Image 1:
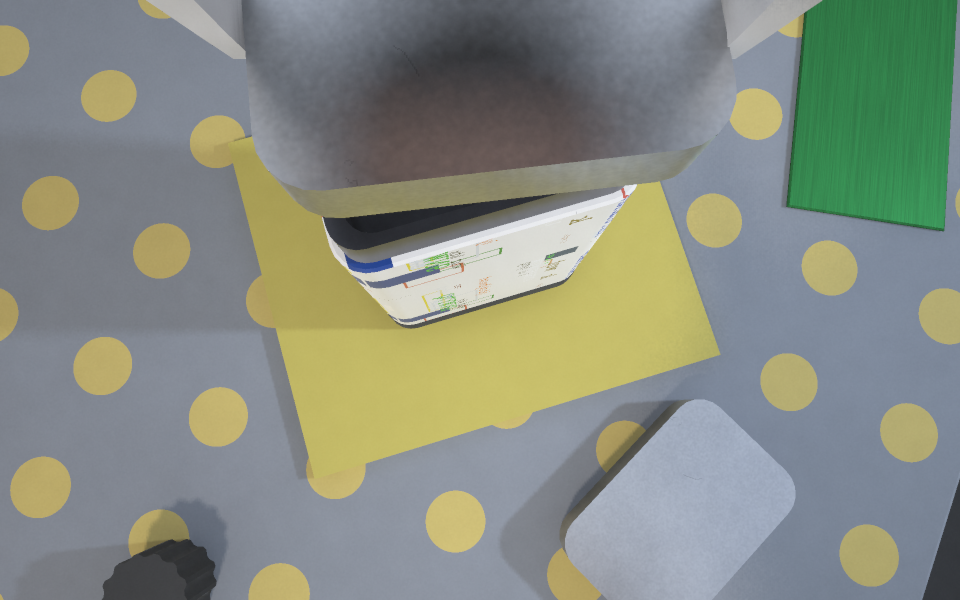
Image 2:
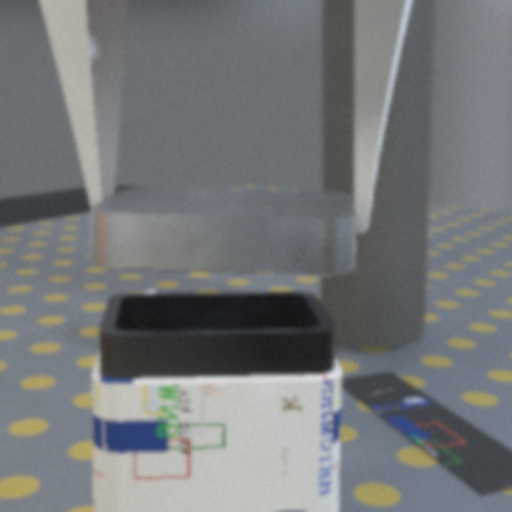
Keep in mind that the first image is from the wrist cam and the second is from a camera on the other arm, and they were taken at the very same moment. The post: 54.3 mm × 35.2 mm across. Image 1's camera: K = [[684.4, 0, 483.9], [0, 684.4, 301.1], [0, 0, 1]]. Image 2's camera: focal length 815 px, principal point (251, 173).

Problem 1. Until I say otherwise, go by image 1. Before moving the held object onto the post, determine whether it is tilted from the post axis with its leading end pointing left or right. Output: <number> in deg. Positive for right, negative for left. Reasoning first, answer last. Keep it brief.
Leading end at (483, 63)
10 mm back along its center line: (484, 25)
If it were straight, that would be at (484, 25)
The difference has a component of 0.0 px right
At about 7.71 px/mm, that's 0.0 / 7.71 = 0.0 mm
Its back end leans asin(0.0 / 10) = 0° that way
Answer: 0
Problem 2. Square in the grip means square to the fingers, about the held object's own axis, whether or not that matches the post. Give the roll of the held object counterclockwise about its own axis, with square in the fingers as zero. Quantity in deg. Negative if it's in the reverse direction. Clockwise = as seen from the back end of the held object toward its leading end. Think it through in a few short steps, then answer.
Across its leading end, its midline runs from (273, 86) to (688, 41)
Square in the fingers, that would run from (273, 62) to (690, 65)
So it's rolled about 7° counterclockwise
Answer: 7
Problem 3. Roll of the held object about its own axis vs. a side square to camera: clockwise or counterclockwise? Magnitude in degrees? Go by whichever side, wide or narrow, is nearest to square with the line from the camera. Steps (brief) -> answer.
Across its leading end, its midline runs from (273, 86) to (688, 41)
Square to the camera, that would run from (273, 57) to (691, 69)
So it's rolled about 8° counterclockwise
Answer: counterclockwise, 8 degrees
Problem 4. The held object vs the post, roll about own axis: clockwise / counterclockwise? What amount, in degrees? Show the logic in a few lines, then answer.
Across its leading end, its midline runs from (273, 86) to (688, 41)
Matched to the post, that would run from (279, 119) to (679, 9)
So it's rolled about 10° clockwise
Answer: clockwise, 10 degrees
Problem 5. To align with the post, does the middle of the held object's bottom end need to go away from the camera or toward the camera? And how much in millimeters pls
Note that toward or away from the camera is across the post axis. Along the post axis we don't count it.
toward, 0.9 mm
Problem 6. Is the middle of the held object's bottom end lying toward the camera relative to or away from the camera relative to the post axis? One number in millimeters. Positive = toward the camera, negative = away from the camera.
-0.9
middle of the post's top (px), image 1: (466, 112)
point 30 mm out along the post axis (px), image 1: (463, 7)
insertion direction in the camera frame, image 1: [-0.01, 0.15, 0.99]
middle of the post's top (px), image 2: (216, 311)
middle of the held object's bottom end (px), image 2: (227, 252)
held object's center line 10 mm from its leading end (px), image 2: (228, 211)
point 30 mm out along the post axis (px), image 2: (217, 189)
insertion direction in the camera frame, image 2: [-0.01, 0.99, 0.12]
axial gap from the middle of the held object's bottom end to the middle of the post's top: 14.5 mm
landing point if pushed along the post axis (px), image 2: (227, 310)
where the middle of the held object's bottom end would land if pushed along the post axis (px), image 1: (481, 106)
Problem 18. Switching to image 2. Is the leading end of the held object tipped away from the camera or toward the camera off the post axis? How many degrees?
0 degrees
